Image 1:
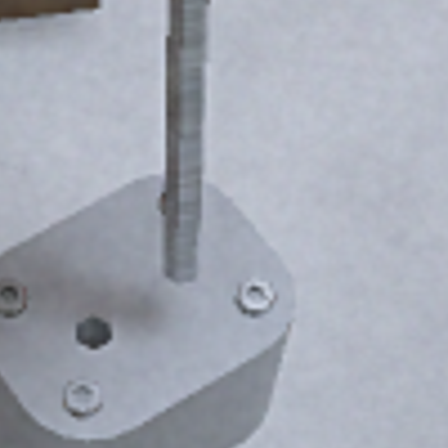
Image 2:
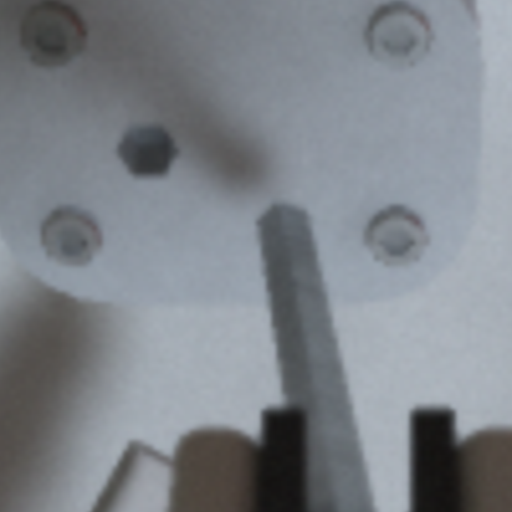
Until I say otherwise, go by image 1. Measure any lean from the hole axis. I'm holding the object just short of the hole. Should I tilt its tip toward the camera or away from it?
Away from the camera.
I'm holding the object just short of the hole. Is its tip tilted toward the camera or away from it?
Toward the camera.
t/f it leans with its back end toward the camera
false
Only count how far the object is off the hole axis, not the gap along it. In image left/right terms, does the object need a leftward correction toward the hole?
Yes
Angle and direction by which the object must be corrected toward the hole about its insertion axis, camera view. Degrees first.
19° counterclockwise
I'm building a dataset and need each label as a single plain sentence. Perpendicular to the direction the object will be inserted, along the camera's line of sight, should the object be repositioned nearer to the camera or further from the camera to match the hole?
It should be repositioned nearer to the camera.
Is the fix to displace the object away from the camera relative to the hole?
No
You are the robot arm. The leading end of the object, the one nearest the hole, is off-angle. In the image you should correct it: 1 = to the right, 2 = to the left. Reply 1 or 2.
2
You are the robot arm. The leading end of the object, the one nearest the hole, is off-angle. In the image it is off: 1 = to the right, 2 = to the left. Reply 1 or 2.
1
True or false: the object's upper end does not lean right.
true
